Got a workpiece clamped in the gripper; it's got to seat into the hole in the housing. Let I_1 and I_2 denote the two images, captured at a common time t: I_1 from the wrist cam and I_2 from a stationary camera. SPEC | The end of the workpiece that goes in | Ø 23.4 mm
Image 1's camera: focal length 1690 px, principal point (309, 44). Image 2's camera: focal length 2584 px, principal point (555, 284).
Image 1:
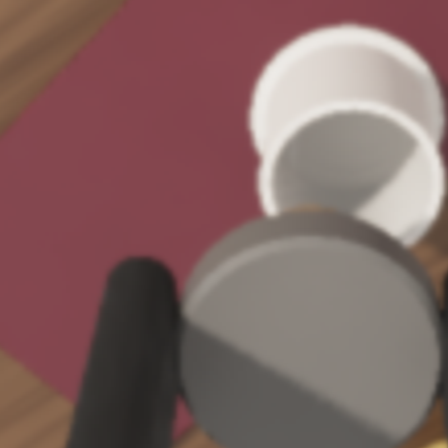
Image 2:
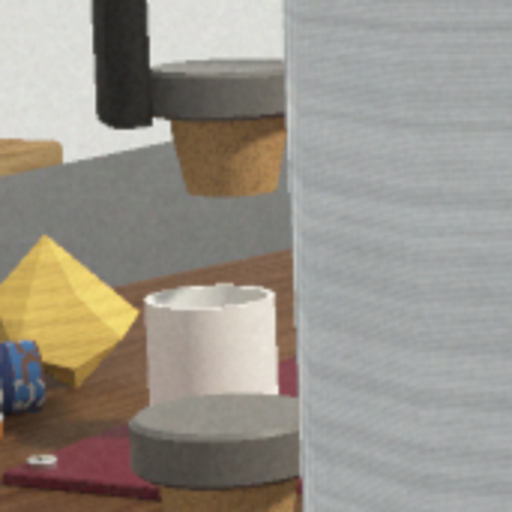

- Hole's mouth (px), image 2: (209, 296)
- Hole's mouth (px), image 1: (351, 184)
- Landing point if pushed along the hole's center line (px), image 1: (309, 201)
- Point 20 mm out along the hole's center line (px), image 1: (355, 245)
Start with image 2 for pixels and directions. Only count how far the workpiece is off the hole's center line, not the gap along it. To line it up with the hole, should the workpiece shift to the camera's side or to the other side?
the camera's side
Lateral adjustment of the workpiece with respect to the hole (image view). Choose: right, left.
Left
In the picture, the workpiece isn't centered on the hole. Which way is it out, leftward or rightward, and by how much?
Rightward, 5.4 mm
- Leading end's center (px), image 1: (309, 267)
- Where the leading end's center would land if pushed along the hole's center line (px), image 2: (236, 292)
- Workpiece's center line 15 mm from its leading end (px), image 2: (228, 116)
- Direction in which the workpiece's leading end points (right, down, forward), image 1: [0.00, -0.33, 0.94]
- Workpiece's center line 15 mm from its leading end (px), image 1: (309, 321)
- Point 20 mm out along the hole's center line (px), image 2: (205, 198)
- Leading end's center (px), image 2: (231, 190)
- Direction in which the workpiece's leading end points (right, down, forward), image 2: [0.02, 0.98, 0.18]
